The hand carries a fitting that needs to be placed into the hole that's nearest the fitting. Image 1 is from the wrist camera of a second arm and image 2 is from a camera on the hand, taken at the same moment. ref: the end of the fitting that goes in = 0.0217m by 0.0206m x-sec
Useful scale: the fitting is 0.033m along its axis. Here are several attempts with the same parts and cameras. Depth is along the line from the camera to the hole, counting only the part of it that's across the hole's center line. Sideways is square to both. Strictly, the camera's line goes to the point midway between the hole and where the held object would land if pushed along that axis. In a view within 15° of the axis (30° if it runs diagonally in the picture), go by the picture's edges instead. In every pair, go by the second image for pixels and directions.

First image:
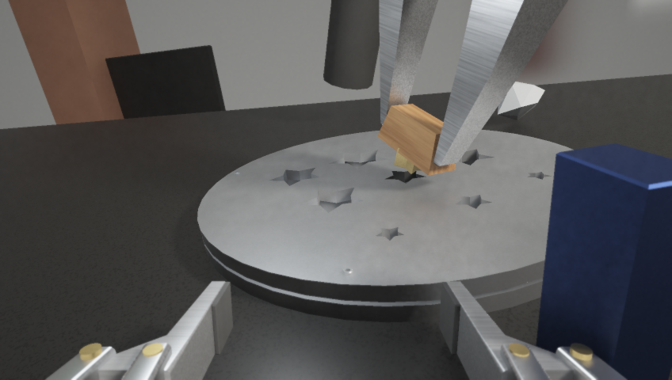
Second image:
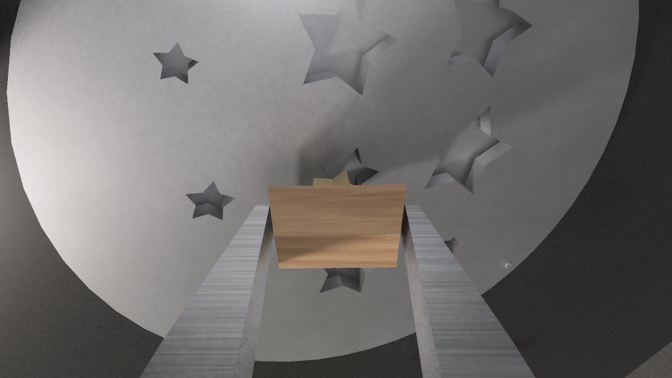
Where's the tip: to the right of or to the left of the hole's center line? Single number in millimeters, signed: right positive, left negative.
-6.3

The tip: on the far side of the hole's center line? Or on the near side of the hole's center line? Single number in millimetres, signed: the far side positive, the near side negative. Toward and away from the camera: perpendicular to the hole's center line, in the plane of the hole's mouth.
-3.6
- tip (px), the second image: x=337, y=190
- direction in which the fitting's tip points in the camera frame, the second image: [0.00, -0.64, 0.77]

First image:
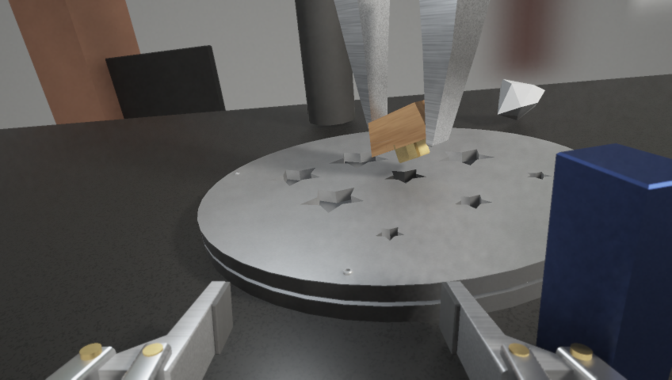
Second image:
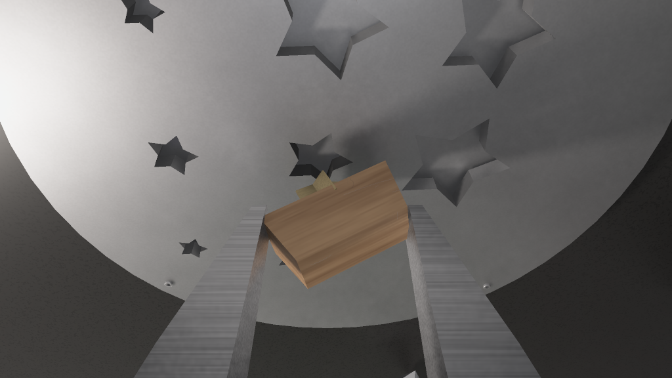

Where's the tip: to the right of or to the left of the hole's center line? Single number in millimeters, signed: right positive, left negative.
0.4

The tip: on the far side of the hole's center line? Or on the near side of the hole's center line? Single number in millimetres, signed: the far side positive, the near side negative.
8.5
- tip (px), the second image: x=319, y=192
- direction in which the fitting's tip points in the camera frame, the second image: [-0.42, -0.58, 0.70]

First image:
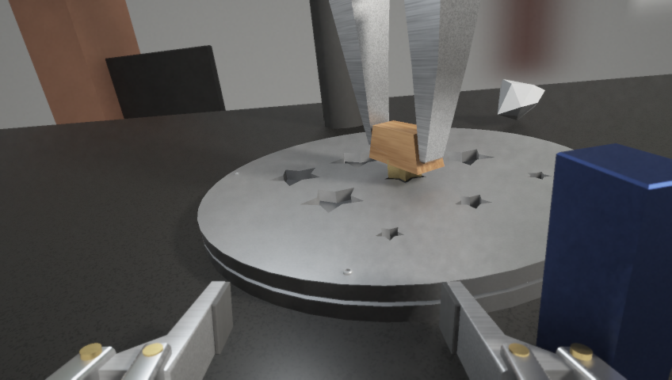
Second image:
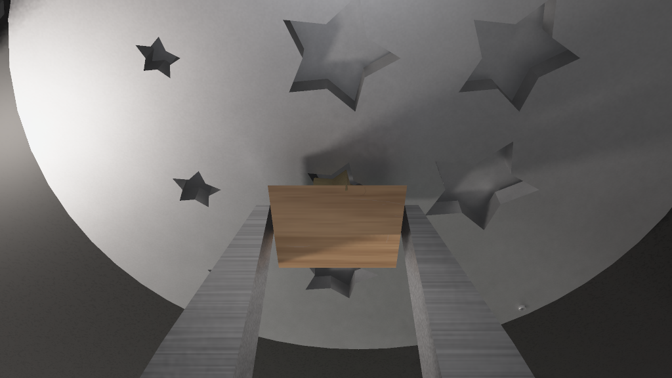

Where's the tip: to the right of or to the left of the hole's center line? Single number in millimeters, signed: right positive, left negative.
0.0

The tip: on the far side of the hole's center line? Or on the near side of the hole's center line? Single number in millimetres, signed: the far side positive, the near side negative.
0.0
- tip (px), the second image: x=337, y=190
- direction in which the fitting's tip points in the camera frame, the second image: [0.00, -0.64, 0.77]
